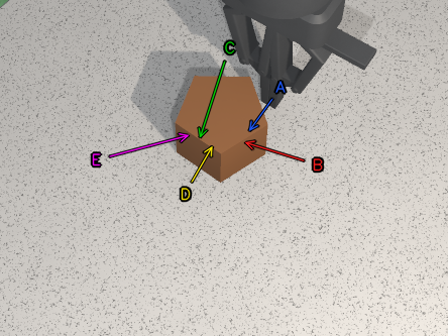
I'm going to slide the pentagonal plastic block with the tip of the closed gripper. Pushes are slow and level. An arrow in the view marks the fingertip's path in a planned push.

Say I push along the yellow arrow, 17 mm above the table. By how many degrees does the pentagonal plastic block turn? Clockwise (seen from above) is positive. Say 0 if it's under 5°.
0
